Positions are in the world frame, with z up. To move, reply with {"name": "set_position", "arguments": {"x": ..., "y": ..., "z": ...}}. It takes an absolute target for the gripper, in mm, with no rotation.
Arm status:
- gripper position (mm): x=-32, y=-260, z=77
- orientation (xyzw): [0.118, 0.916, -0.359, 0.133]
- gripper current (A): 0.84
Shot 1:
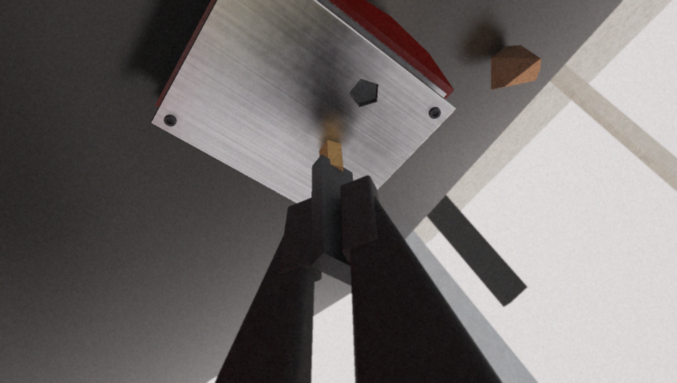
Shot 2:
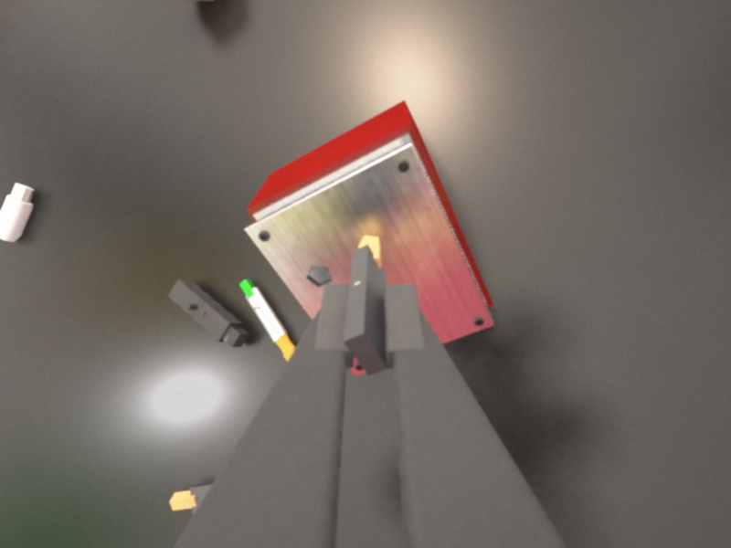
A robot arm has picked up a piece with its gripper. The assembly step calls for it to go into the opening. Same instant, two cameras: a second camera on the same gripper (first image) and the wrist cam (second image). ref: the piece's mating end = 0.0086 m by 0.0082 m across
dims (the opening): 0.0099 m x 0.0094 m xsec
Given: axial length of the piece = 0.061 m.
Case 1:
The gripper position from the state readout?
x=-32, y=-260, z=77
